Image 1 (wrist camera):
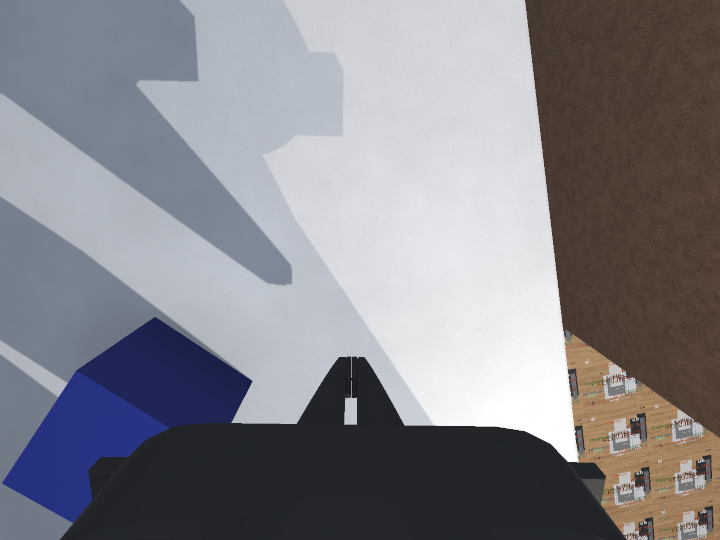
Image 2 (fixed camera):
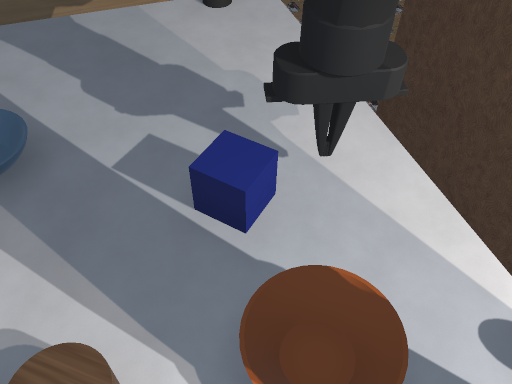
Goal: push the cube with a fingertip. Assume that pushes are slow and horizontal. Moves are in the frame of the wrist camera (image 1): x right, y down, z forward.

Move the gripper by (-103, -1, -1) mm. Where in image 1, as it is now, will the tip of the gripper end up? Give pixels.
(121, 364)

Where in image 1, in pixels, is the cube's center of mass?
(146, 424)

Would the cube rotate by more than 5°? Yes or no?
Yes

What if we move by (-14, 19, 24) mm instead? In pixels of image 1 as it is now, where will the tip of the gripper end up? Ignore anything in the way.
(324, 391)

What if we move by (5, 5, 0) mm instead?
(361, 377)
